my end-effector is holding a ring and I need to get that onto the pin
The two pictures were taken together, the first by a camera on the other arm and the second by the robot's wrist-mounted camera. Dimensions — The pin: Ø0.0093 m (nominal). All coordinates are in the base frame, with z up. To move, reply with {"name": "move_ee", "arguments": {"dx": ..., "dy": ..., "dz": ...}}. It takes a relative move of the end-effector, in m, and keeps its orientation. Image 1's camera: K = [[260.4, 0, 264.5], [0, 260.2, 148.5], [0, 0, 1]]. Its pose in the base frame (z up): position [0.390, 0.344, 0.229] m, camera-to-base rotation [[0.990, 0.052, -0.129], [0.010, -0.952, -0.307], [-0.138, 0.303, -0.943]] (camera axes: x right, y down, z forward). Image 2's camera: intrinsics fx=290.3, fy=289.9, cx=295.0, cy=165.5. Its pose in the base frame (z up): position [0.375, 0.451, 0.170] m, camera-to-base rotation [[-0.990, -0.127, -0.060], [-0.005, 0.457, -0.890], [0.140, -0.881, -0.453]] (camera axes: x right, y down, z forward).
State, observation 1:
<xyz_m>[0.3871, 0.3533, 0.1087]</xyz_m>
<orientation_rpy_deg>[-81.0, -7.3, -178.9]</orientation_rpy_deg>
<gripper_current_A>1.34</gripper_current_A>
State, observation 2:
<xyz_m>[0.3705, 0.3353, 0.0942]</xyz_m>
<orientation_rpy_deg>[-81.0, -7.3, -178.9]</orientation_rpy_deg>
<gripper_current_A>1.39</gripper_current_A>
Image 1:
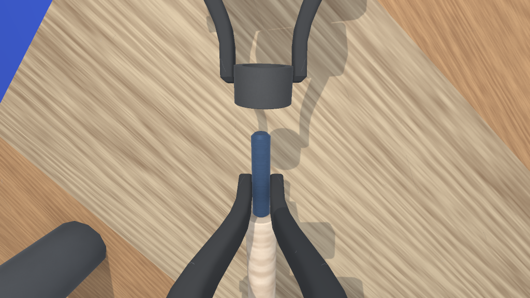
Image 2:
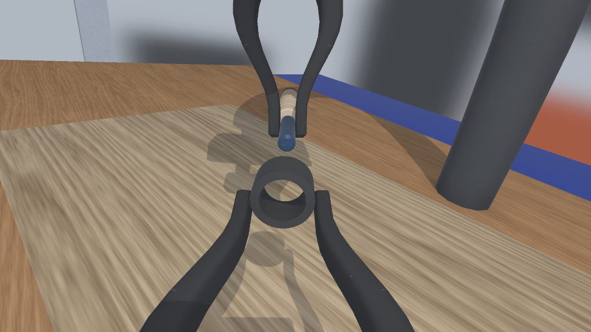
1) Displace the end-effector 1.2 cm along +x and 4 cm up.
{"name": "move_ee", "arguments": {"dx": 0.0120, "dy": 0.0000, "dz": 0.0400}}

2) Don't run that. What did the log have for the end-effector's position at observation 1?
[0.3871, 0.3533, 0.1087]

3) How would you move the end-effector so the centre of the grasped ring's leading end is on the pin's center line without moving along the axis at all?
{"name": "move_ee", "arguments": {"dx": 0.0014, "dy": -0.0012, "dz": 0.0168}}
